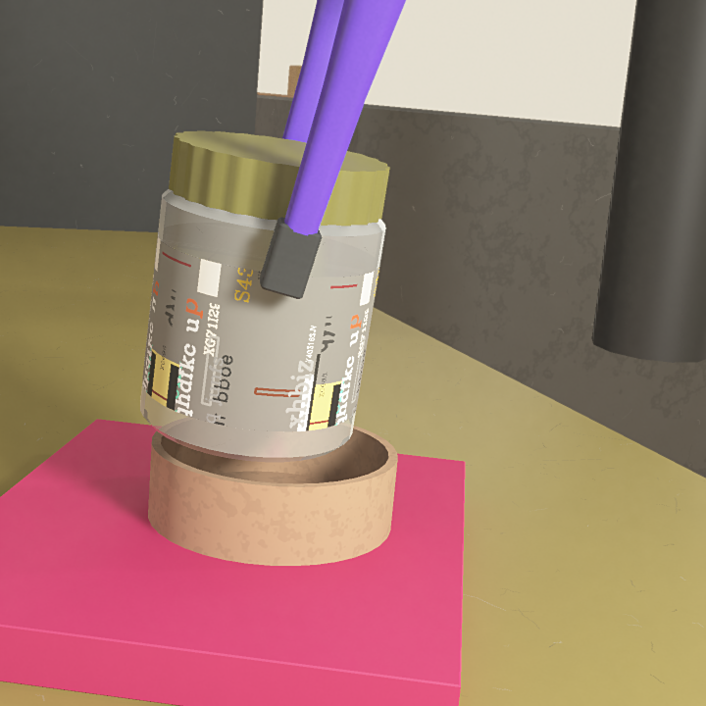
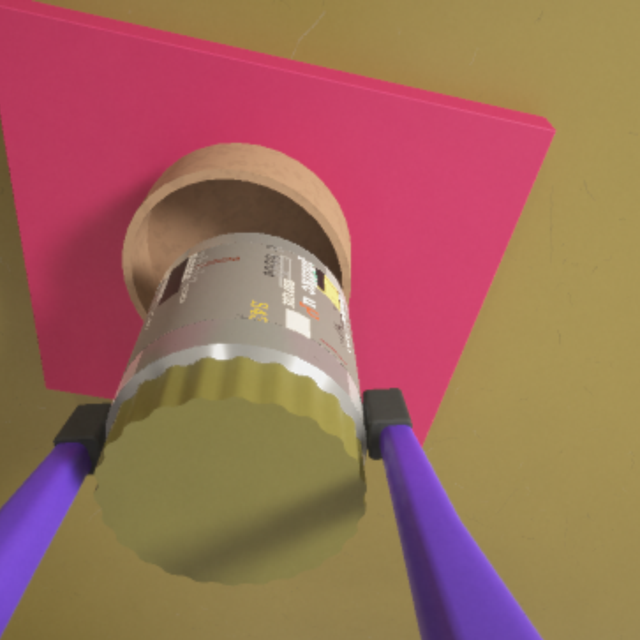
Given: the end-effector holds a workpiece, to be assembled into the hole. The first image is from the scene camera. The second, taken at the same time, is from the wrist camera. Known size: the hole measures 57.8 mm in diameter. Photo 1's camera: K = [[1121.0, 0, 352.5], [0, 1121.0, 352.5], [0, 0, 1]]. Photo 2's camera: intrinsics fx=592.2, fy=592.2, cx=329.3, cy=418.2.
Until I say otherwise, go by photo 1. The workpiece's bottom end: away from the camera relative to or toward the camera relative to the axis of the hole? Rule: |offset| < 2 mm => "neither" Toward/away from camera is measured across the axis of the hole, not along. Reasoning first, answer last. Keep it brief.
Photo 1: leading end at [246, 422], hole at [275, 445]
Photo 2: leading end at [253, 322], hole at [237, 284]
Let g be the gap along the axis, d the offset away from photo 1's camera, and s the offset to the right in photo 1
s ≈ -7.7 mm
In photo 1 it looks 5.0 mm out along the axis: 0.95 g + 0.3 d = 5.0
In photo 2 it looks 6.8 mm across the axis (right is positive): -0.95 d - 0.31 s = 6.8
Solving: g = 6.7 mm, d = -4.6 mm
So: Toward

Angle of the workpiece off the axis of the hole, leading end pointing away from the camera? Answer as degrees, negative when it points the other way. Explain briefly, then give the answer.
If it were straight, the workpiece would be seen about 74° from end-on
It's seen about 69° from end-on
Its rear end leans 74 - 69 = 5° toward the camera, so its leading end points away from the camera
So: 5
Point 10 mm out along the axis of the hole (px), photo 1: [278, 407]
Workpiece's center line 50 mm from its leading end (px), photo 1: [272, 225]
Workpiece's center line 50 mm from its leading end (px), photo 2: [240, 441]
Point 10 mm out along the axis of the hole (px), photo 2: [232, 304]
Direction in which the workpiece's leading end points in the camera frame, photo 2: [-0.05, -0.63, 0.78]
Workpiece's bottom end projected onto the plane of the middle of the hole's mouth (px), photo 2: [256, 309]
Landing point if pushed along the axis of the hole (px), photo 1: [244, 448]
